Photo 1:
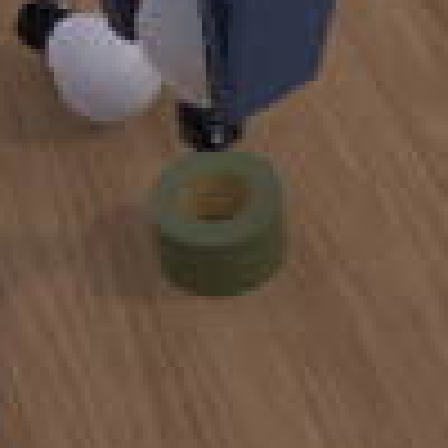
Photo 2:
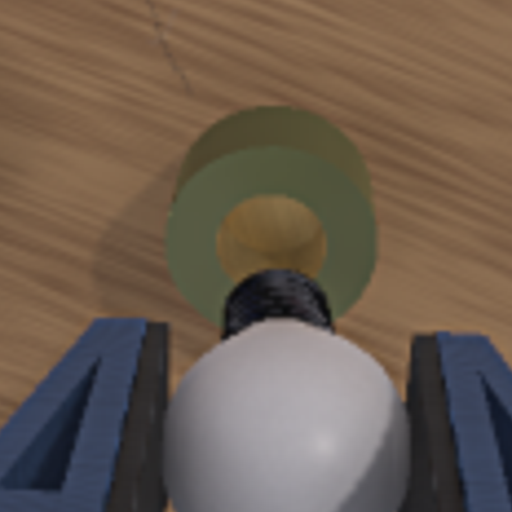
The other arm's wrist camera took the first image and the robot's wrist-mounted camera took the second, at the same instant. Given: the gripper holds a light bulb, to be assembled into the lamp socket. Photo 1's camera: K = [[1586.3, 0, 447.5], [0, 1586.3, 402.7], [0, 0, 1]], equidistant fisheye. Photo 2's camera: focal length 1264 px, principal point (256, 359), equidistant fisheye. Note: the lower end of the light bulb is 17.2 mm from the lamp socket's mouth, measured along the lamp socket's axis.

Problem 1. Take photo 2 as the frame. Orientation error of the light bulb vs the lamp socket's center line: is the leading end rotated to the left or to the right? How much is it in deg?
Left, 3 deg
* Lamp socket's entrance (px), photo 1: (215, 195)
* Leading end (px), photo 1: (211, 131)
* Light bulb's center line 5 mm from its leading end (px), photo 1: (210, 111)
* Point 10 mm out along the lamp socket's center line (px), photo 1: (211, 157)
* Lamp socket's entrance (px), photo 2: (271, 246)
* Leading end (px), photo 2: (276, 314)
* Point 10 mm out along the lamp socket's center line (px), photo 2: (268, 284)
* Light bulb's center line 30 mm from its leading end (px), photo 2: (288, 477)
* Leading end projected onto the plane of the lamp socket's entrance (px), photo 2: (279, 246)
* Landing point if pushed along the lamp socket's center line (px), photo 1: (219, 197)
